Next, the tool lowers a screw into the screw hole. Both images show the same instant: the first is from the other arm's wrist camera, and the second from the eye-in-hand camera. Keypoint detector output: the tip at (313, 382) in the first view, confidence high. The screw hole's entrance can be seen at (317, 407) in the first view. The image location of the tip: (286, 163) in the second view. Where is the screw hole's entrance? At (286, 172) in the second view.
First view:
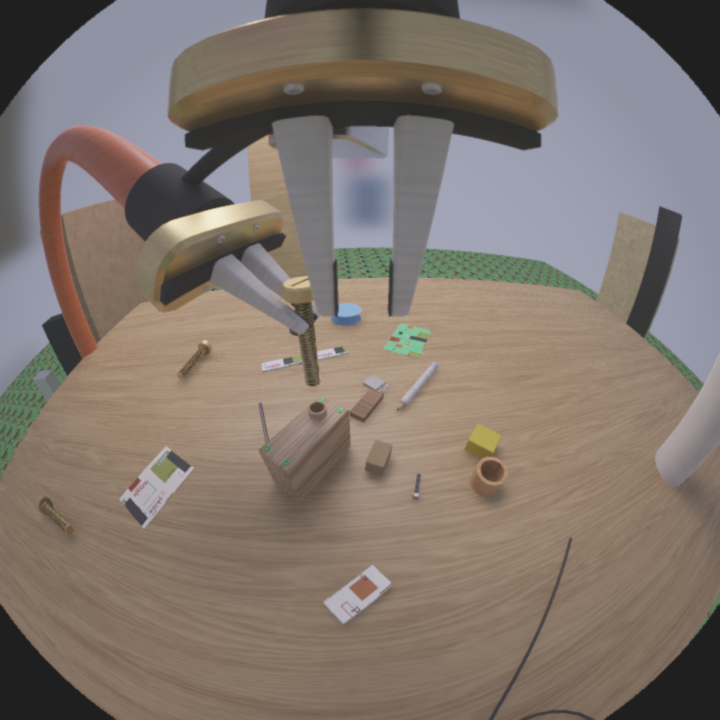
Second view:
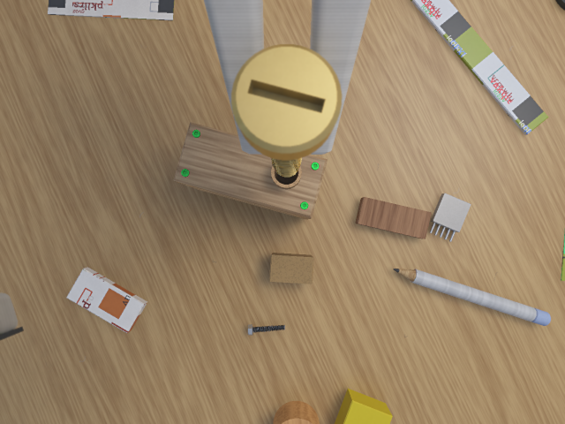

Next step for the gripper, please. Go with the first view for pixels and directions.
It's lined up and straight, so push it straight in.
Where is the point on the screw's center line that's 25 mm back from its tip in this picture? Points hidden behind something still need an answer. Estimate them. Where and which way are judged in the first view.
(309, 354)
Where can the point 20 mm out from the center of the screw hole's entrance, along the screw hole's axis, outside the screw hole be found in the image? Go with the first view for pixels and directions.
(314, 389)
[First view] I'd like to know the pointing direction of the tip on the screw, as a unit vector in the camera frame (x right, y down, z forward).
[0.01, 0.81, 0.59]
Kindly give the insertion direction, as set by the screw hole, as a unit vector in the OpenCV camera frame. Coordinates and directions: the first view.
[0.00, 0.81, 0.59]
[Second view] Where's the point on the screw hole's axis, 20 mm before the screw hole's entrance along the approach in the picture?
(286, 166)
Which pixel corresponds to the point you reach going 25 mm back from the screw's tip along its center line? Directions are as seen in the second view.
(286, 151)
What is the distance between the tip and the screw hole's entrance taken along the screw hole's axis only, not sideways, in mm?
27
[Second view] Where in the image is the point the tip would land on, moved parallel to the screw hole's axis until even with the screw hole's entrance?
(286, 172)
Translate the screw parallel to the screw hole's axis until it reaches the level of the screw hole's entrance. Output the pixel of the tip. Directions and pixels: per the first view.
(317, 407)
